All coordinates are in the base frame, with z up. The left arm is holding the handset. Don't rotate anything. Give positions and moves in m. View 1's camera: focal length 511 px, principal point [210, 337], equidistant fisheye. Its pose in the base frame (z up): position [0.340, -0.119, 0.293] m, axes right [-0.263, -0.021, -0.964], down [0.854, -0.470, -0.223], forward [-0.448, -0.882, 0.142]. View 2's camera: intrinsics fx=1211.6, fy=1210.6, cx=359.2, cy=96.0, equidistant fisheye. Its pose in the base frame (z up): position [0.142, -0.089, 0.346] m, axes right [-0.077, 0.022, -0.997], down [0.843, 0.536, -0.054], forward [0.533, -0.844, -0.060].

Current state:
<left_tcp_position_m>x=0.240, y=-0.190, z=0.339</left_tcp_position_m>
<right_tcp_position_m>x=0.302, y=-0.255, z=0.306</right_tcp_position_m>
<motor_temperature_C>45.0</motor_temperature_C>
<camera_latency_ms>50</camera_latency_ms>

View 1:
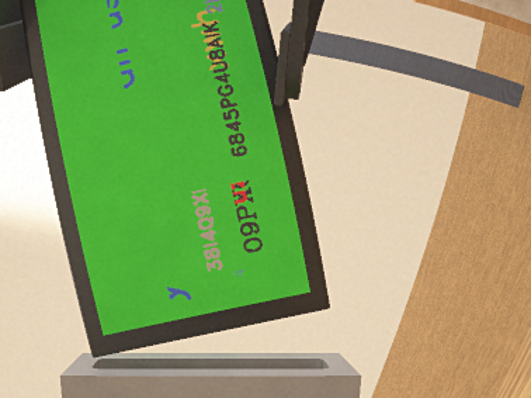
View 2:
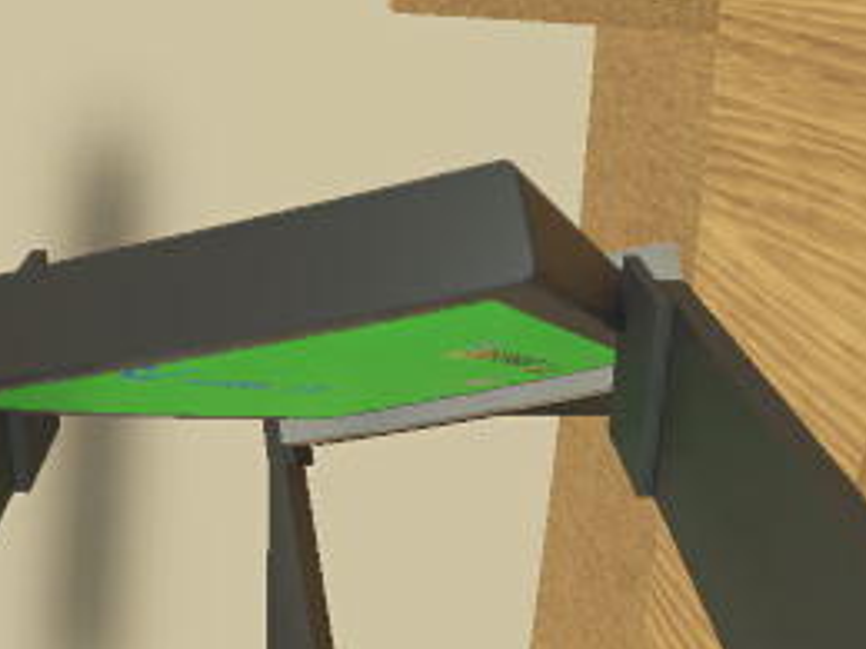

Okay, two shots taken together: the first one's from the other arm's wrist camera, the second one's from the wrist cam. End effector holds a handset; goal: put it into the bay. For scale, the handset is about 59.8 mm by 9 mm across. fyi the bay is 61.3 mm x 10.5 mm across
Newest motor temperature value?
45.0 C
